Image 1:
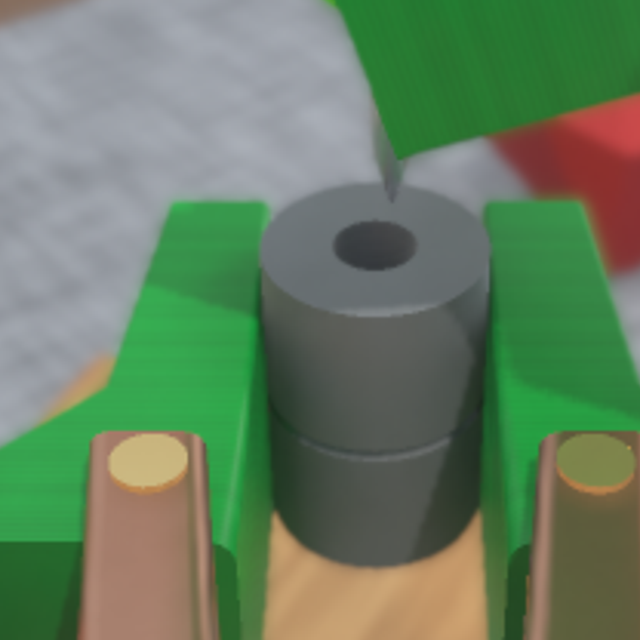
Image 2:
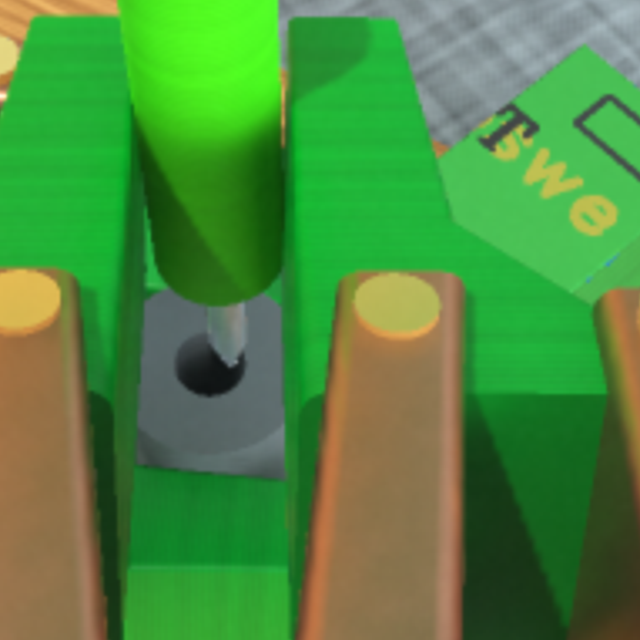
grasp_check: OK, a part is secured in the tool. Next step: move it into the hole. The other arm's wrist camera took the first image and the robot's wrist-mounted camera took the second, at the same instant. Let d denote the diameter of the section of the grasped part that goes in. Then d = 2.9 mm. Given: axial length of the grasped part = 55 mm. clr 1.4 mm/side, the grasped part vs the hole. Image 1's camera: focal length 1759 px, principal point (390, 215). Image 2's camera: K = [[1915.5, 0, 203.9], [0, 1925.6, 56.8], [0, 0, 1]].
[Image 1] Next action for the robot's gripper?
Swing the part's back end 3 degrees further from the camera, pivoting on its tip. Move the part 1.2 mm to the left and 1.8 mm nearer to the camera. Then slide it straight in.
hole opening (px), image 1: (375, 245)
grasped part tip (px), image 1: (392, 200)
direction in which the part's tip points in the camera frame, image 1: [0.01, 0.79, 0.61]
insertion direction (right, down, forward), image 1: [0.00, 0.82, 0.57]
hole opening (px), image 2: (209, 363)
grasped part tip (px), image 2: (230, 364)
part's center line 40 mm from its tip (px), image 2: (202, 52)
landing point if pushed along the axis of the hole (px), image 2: (230, 379)
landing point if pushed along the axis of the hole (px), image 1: (392, 230)
